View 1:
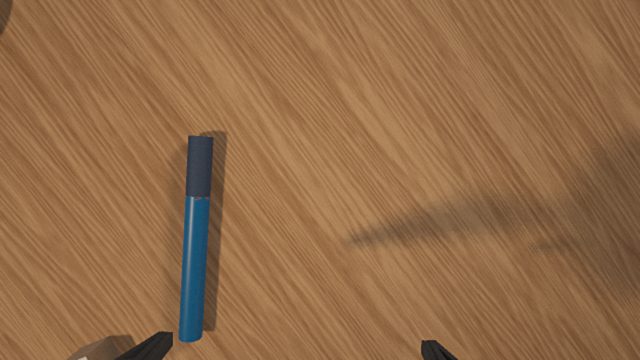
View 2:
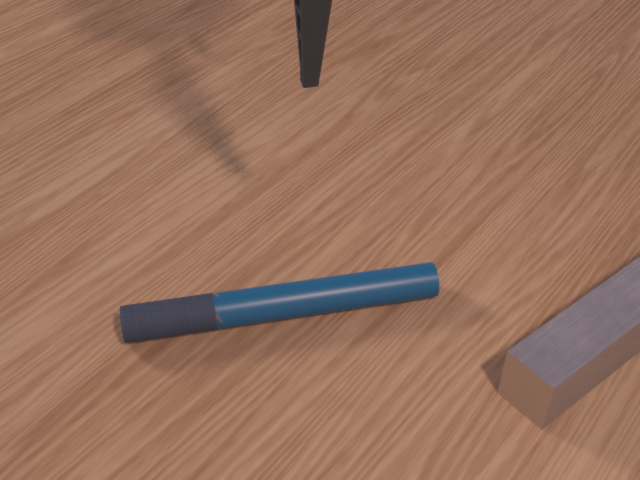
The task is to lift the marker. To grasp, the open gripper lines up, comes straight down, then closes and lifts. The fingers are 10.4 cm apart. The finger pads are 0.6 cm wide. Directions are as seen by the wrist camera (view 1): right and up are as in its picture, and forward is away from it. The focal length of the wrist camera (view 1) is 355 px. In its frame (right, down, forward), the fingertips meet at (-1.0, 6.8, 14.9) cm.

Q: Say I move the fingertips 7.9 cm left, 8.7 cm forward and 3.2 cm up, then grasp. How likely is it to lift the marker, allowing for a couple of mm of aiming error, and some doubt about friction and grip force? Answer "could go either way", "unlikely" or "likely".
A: unlikely
